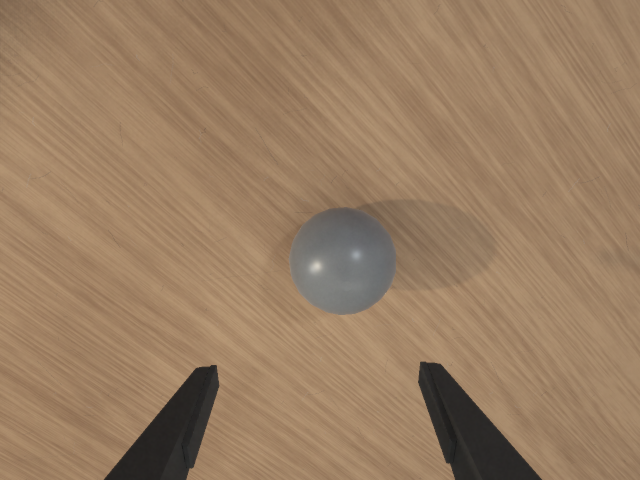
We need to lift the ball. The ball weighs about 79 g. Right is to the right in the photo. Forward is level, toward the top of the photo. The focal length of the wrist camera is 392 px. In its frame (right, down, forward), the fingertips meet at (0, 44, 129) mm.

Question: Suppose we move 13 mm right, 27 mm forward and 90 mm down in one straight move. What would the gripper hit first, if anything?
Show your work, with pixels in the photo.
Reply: Path of the gripper's tip: (318, 373) to (341, 212)
Height above the table: 140 mm to 49 mm
Nothing is in the way.
Answer: Nothing

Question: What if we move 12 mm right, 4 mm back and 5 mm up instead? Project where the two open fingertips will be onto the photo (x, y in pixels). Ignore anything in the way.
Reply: (252, 394) and (457, 390)

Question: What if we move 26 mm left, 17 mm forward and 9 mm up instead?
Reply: (115, 351) and (343, 348)

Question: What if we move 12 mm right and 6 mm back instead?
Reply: (256, 387) and (453, 384)
